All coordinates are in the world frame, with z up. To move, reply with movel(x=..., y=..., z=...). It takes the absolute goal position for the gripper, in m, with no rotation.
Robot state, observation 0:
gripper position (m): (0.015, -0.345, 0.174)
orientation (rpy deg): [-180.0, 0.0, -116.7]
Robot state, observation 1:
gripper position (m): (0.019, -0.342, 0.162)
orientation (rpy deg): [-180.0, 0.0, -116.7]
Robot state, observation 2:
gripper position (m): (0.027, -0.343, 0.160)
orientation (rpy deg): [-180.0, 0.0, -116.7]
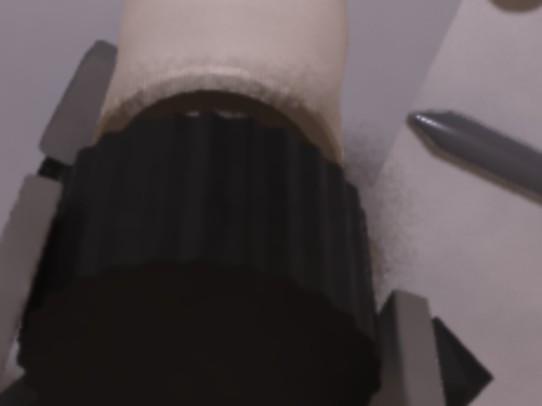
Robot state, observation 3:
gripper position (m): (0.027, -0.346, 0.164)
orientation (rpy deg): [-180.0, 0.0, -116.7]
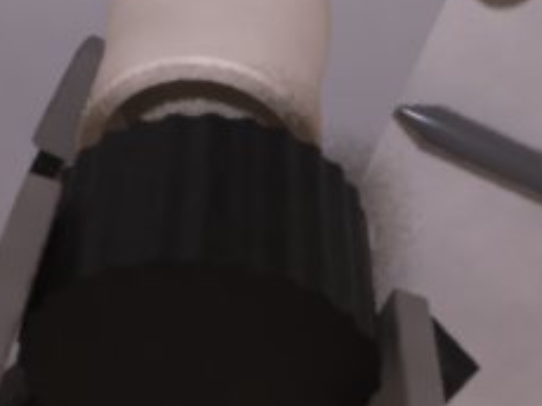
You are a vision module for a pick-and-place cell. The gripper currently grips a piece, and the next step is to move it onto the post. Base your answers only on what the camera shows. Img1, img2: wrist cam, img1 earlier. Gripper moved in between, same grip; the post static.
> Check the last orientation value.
[-180.0, 0.0, -116.7]

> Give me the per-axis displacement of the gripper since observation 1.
(0.008, -0.004, 0.002)

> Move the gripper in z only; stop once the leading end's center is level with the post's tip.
movel(x=0.027, y=-0.346, z=0.150)
